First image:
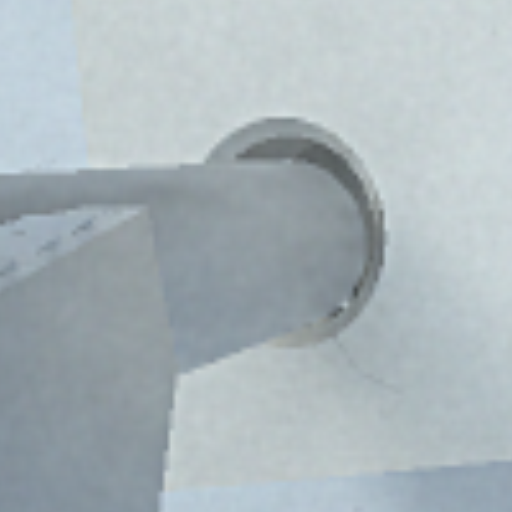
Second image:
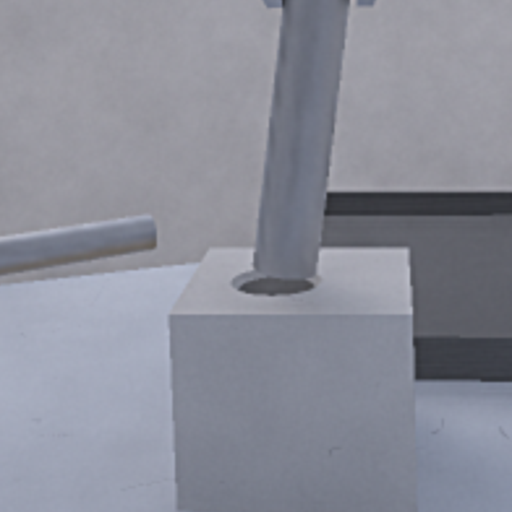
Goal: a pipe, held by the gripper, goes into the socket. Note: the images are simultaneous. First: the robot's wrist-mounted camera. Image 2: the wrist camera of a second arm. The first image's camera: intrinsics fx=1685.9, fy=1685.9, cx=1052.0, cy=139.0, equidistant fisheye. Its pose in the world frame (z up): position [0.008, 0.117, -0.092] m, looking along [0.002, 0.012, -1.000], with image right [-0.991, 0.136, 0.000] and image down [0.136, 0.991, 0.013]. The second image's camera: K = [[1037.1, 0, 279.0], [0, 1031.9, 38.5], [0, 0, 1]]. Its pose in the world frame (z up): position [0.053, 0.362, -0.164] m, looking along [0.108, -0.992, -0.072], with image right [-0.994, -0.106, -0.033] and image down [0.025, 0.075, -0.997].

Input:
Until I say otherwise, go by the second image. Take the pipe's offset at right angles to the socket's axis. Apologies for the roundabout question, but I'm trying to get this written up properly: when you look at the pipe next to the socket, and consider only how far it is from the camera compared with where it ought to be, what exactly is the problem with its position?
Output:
It's too close to the camera

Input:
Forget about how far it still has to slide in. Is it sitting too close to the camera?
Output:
Yes

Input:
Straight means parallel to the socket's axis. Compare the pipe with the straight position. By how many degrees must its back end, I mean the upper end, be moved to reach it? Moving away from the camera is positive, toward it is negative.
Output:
+2°

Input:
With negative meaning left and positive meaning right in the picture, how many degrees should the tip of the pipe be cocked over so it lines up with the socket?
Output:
8°

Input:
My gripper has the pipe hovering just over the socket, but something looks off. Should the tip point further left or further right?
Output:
Further right.
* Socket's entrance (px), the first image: (282, 233)
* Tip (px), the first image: (288, 243)
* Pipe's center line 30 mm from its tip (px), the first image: (176, 267)
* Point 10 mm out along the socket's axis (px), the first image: (235, 240)
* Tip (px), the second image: (284, 268)
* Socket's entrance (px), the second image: (276, 281)
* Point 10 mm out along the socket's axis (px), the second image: (275, 240)
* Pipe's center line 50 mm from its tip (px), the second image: (308, 65)
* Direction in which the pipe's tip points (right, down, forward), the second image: [-0.11, 0.99, 0.10]
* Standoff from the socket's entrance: 3.4 mm
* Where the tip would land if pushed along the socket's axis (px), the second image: (285, 282)
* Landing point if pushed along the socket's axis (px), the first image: (303, 240)
